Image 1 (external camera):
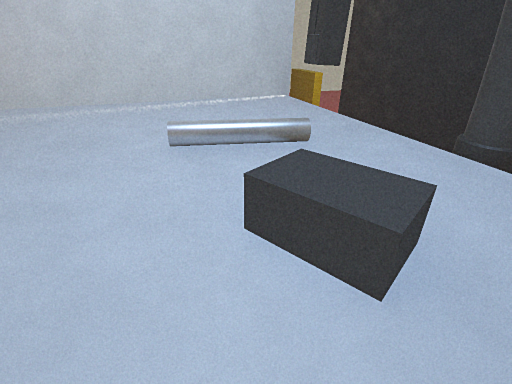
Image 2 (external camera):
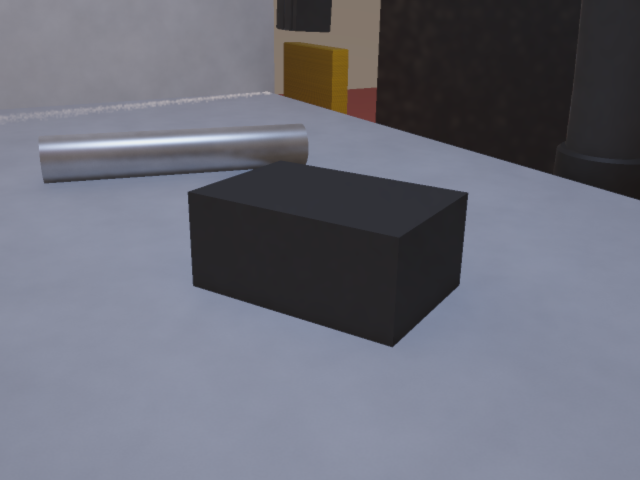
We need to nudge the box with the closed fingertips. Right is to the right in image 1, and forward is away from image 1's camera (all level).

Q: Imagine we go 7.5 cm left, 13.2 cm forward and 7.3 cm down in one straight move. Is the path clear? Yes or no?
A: Yes
